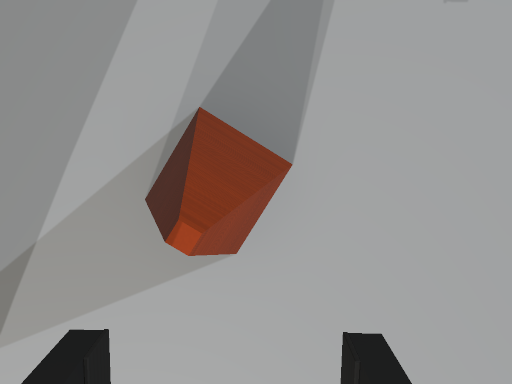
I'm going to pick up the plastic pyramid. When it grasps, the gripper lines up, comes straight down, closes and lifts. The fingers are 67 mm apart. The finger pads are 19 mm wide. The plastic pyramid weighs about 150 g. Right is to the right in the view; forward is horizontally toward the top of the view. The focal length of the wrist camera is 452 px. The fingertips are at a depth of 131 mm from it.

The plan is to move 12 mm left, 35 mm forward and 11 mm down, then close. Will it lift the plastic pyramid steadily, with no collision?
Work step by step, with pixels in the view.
Open fingertips: (77, 232) and (299, 235)
Their height above the table: 113 mm
Way in: clear.
The fingers overlap it by 11 mm from their tips.
Width at the pads: 15 mm
Once gripped, the pads press on it about 15° from head-on.
Weight: about 150 g
Center of mass: (212, 191), 0 mm horizontally from the middle of where it's gripped
The pads can hold that.
Answer: Yes.
